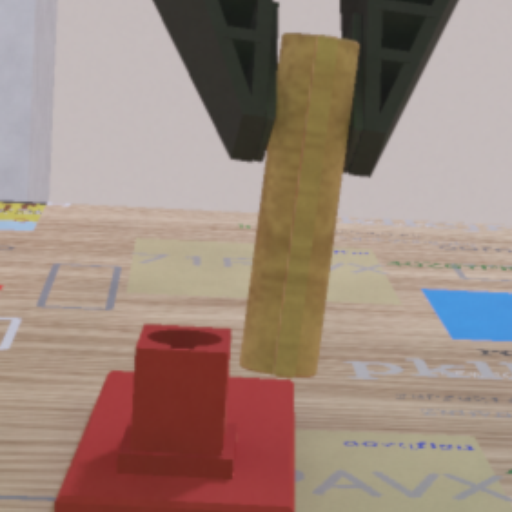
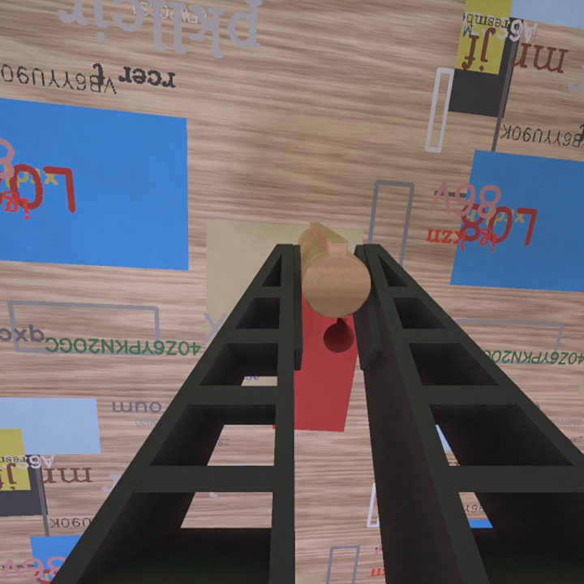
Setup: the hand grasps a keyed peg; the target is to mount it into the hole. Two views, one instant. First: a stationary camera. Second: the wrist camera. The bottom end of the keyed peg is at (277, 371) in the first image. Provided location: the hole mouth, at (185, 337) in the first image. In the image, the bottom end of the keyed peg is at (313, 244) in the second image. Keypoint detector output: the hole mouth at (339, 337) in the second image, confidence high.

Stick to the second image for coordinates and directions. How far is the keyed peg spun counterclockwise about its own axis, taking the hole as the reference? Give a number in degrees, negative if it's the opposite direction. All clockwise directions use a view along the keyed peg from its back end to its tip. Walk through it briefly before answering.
Across its tip, its midline runs from (297, 244) to (330, 244)
Matched to the hole, that would run from (297, 242) to (329, 246)
So it's rolled about 7° counterclockwise
=> 7
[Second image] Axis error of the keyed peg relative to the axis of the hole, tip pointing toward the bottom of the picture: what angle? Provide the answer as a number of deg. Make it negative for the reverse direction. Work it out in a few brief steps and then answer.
Tip at (313, 244)
50 mm back along its center line: (333, 281)
If it were straight, that would be at (357, 252)
The difference has a component of 28.3 px toward the bottom of the picture
At about 5.15 px/mm, that's 28.3 / 5.15 = 5.5 mm
Its back end leans asin(5.5 / 50) = 6° that way, so its tip points toward the top of the picture
=> -6
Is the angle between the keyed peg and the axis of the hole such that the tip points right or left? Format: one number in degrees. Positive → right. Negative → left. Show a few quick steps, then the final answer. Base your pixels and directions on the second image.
Tip at (313, 244)
50 mm back along its center line: (333, 281)
If it were straight, that would be at (357, 252)
The difference has a component of 21.7 px left
At about 5.05 px/mm, that's 21.7 / 5.05 = 4.3 mm
Its back end leans asin(4.3 / 50) = 5° that way, so its tip points right
=> 5
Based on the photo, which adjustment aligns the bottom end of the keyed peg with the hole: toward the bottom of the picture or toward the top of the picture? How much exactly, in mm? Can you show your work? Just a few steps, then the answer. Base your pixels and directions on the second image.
Tip at (313, 244), hole at (339, 337)
Gap along the axis ≈ 3.7 mm
Pushed straight in, it lands at (312, 244)
Its miss has a component of 93.7 px toward the top of the picture
Scale that way ≈ 2.4 px/mm
Offset = 93.7 / 2.4 = 39.0 mm
=> 39.0 mm down
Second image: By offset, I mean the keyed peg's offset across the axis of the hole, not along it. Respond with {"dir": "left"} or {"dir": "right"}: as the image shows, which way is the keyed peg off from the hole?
{"dir": "left"}
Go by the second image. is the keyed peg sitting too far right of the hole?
no
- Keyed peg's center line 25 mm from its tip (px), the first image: (297, 216)
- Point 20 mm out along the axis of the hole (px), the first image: (190, 228)
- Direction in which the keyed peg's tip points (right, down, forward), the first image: [-0.13, 0.99, 0.00]
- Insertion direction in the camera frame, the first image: [-0.06, 0.99, 0.12]
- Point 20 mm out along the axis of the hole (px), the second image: (353, 359)
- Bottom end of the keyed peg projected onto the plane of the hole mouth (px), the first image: (276, 393)
